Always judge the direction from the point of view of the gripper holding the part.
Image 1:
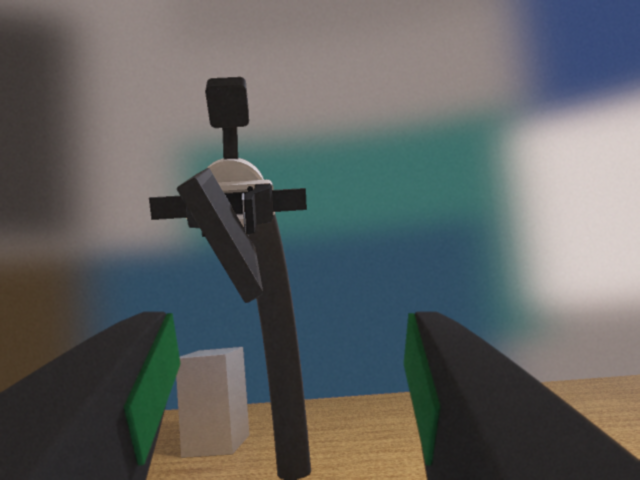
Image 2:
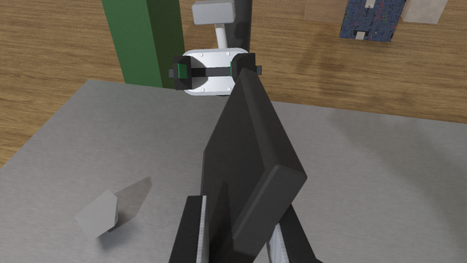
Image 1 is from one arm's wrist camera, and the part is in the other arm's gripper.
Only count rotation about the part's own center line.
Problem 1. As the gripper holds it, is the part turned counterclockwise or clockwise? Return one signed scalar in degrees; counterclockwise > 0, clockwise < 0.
-25
